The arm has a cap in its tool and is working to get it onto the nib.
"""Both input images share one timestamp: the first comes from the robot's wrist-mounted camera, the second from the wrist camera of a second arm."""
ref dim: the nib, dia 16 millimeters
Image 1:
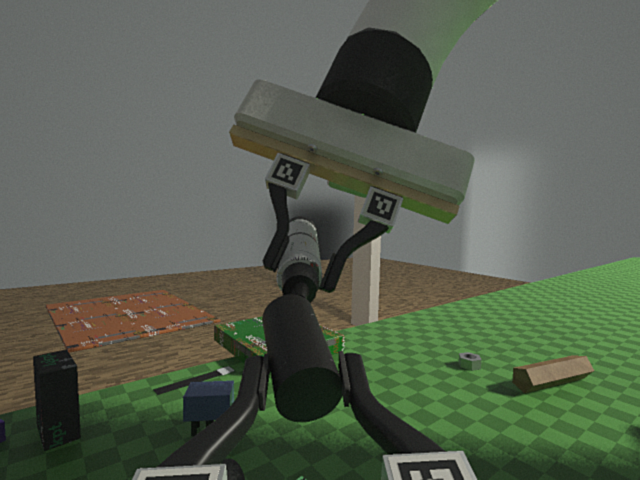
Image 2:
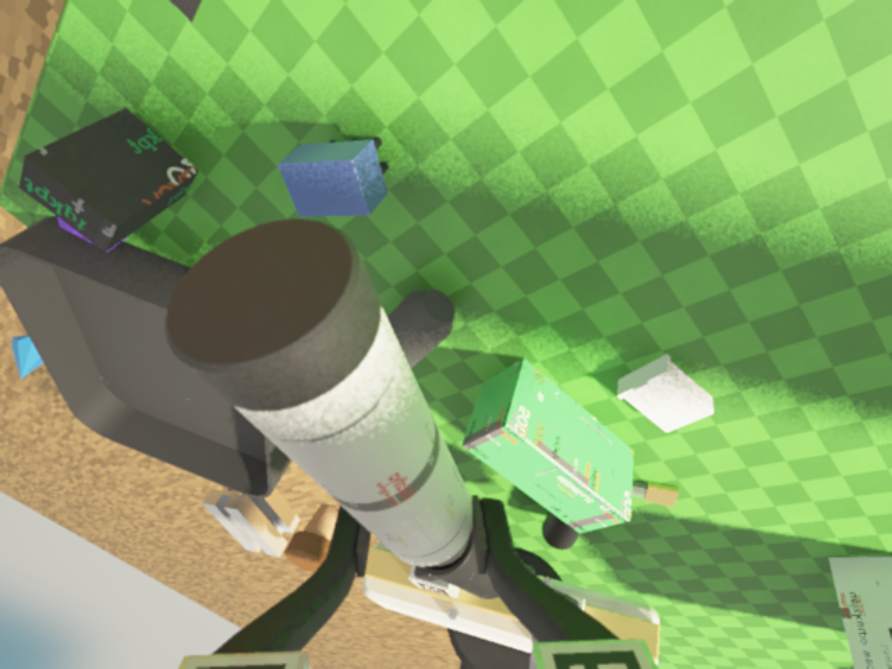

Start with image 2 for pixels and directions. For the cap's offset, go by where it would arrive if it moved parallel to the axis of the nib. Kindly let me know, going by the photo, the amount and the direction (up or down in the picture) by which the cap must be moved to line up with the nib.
Down, 4 mm
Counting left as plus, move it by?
-3 mm
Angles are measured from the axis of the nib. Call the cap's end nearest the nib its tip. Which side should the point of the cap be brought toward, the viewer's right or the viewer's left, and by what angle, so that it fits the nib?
The viewer's right, 11°
